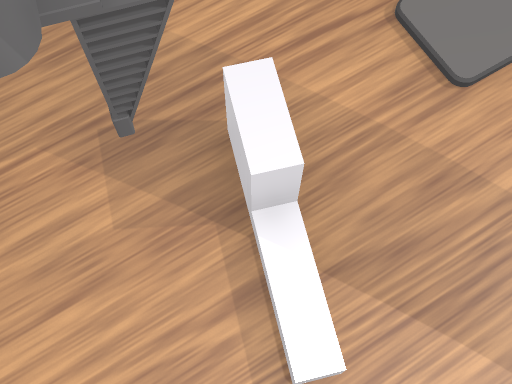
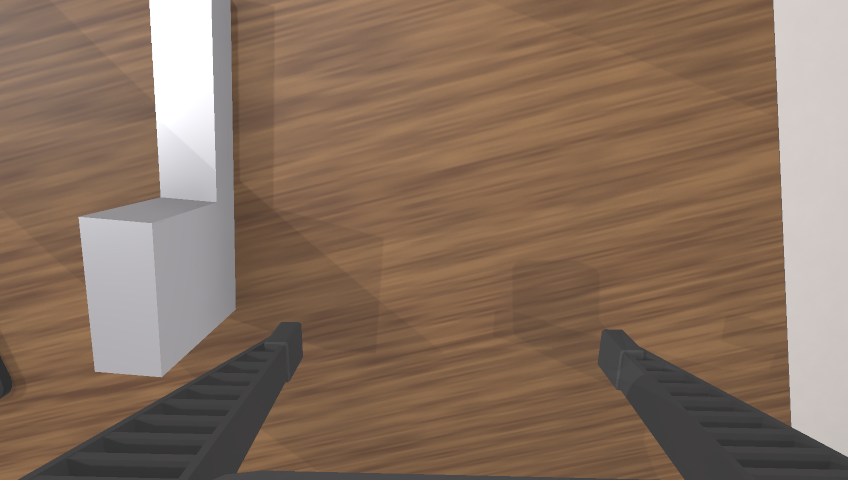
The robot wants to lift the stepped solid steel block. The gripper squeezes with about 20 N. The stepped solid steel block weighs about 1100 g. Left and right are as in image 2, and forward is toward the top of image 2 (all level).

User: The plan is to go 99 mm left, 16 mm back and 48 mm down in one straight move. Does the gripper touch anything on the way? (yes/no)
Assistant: yes
